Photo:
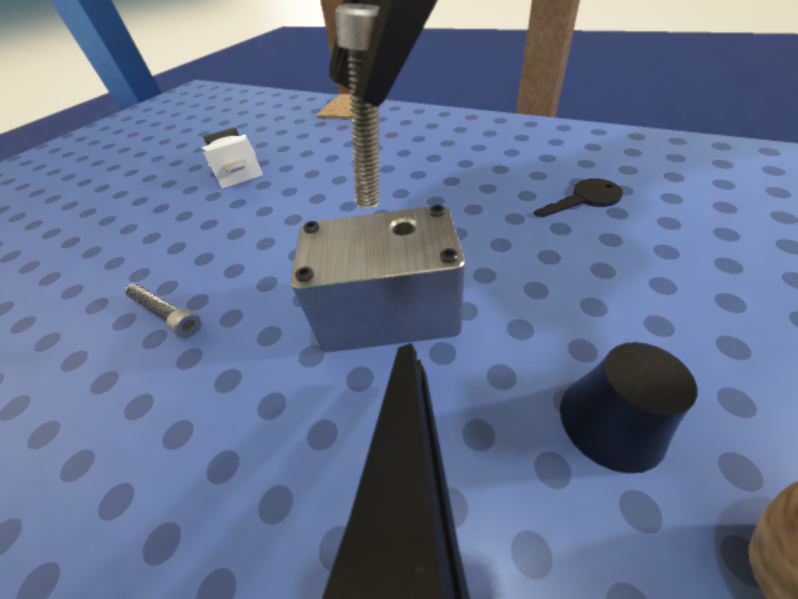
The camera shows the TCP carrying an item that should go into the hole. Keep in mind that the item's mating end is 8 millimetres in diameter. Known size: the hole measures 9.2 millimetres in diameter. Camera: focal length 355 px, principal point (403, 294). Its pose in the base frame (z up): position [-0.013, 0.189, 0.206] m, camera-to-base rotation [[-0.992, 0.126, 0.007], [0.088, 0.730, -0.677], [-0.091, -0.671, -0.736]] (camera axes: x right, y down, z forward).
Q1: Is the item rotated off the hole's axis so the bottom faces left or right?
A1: left
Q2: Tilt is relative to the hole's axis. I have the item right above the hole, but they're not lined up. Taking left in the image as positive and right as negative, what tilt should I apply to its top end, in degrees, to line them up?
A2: 9°
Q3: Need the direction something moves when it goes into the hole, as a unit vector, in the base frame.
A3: [0.00, 0.00, -1.00]
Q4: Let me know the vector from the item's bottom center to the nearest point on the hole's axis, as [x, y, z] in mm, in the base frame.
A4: [-11.1, -16.9, 0.0]
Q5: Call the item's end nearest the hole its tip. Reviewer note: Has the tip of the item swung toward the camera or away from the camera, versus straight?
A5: The tip has swung 3° toward the camera.
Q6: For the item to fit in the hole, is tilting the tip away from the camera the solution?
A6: Yes
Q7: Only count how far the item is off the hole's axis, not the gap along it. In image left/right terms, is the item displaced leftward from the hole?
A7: Yes
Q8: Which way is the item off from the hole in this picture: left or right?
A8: left
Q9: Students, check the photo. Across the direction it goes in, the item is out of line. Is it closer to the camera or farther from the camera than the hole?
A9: Closer
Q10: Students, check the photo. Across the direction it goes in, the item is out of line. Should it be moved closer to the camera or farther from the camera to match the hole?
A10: Farther
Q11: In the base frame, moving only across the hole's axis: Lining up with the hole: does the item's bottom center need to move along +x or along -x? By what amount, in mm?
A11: -x, 11 mm
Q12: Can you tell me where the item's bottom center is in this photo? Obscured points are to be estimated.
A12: (367, 202)
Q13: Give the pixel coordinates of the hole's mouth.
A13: (403, 226)
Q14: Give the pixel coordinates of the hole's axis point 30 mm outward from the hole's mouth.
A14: (395, 155)
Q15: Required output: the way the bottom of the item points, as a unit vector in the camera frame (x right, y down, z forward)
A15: [-0.05, 0.72, 0.69]
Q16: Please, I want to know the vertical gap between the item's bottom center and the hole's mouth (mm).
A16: 24 mm
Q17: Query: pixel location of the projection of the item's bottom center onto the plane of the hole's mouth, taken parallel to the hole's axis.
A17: (377, 257)
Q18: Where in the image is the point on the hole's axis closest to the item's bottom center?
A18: (397, 172)
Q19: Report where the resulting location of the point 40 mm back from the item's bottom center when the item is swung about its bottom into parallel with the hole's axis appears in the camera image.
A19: (339, 59)
